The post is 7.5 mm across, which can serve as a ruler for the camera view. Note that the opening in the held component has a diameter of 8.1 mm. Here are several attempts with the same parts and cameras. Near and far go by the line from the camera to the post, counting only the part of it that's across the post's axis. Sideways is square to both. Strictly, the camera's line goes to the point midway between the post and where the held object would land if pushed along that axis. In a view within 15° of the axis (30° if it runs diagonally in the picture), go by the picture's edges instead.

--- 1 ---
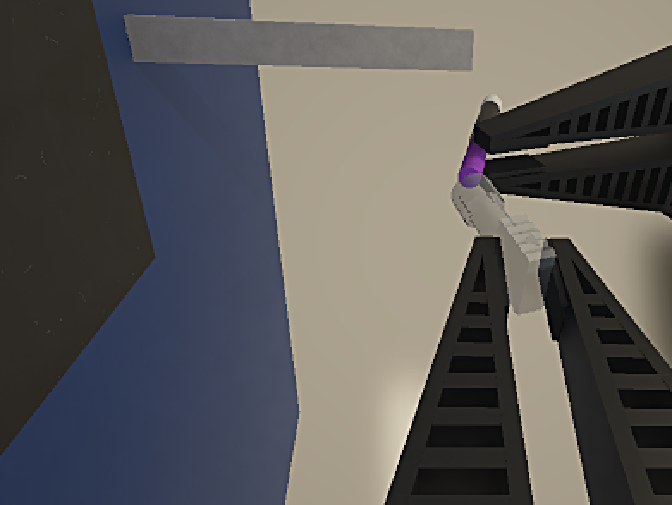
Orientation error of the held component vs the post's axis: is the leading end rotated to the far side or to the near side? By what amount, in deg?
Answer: 1 degree to the near side

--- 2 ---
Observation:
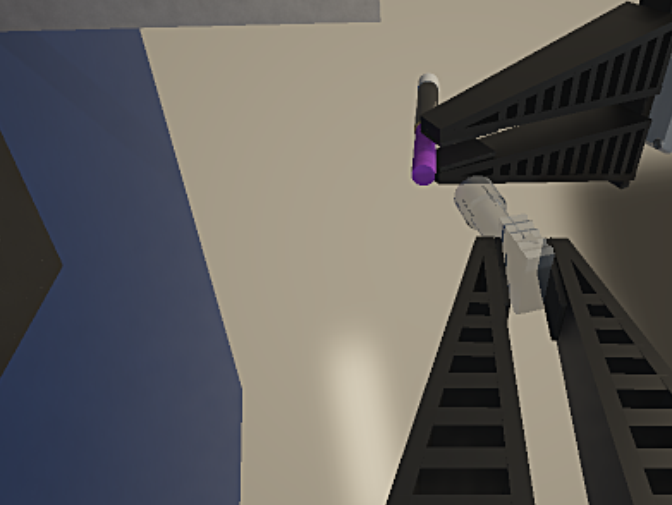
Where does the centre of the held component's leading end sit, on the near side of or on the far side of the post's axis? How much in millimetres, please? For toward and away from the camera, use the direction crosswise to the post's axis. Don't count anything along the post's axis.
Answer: 4 mm to the far side
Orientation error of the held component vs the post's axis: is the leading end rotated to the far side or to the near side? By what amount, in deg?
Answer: 1 degree to the near side

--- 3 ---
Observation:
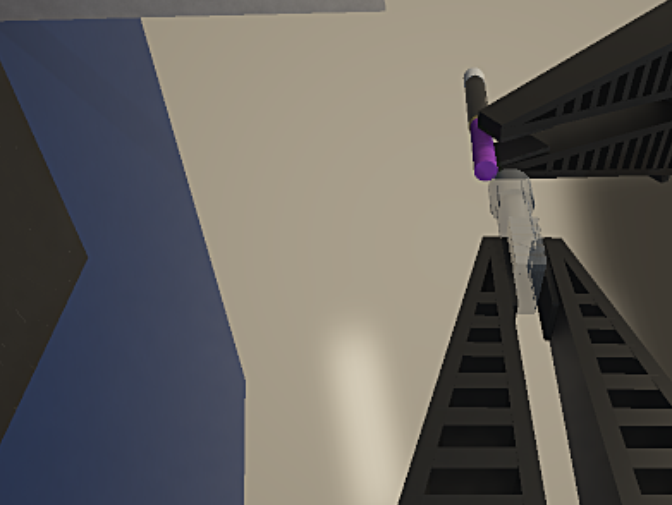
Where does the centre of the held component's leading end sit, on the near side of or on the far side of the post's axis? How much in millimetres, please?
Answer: 4 mm to the far side
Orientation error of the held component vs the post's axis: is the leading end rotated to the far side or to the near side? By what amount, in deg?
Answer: 4 degrees to the near side

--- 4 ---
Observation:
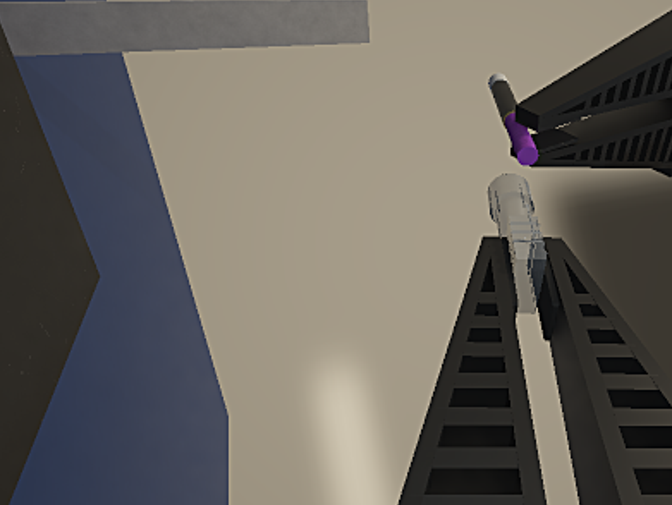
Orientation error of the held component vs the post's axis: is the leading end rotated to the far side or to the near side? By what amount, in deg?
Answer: 2 degrees to the near side

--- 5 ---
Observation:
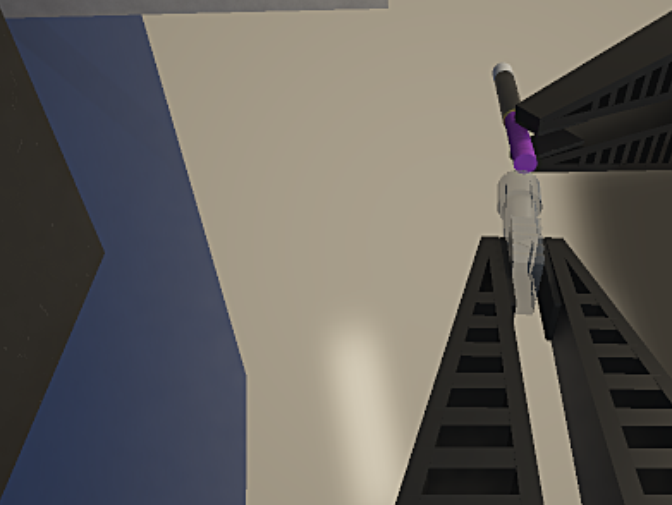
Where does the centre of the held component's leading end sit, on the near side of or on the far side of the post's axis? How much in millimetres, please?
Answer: 3 mm to the far side
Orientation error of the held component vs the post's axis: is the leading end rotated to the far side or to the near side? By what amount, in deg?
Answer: 2 degrees to the near side

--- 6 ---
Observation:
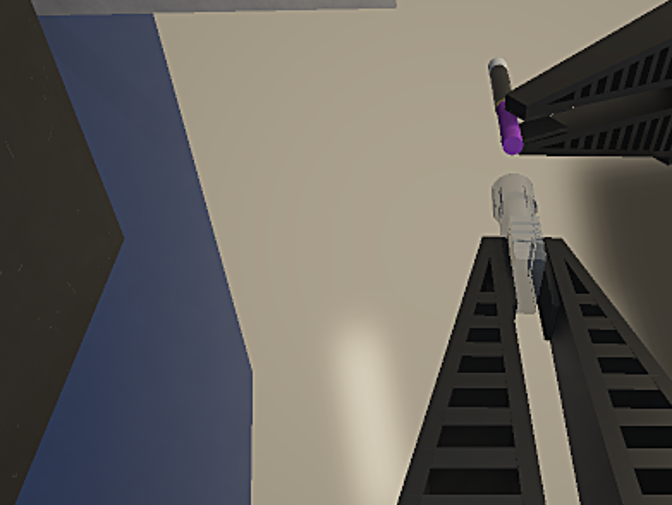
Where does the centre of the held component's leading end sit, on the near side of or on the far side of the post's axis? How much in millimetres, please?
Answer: 1 mm to the near side
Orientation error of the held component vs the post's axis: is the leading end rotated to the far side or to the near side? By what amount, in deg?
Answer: 0 degrees

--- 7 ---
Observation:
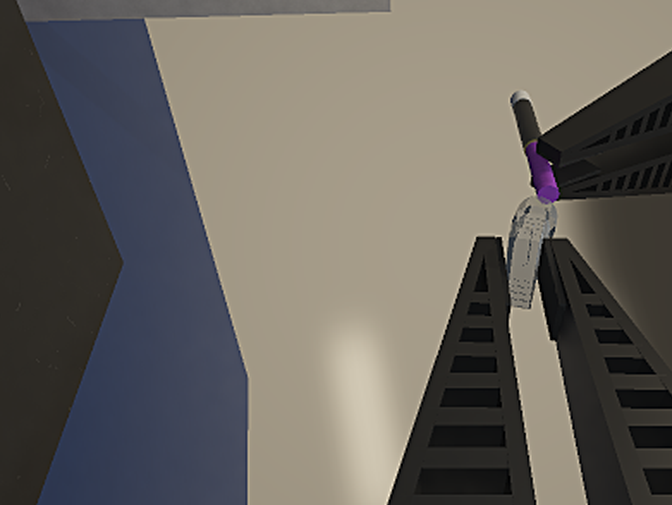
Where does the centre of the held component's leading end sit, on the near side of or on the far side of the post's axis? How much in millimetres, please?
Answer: 2 mm to the near side
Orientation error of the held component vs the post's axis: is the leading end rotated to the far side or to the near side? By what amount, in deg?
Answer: 20 degrees to the far side
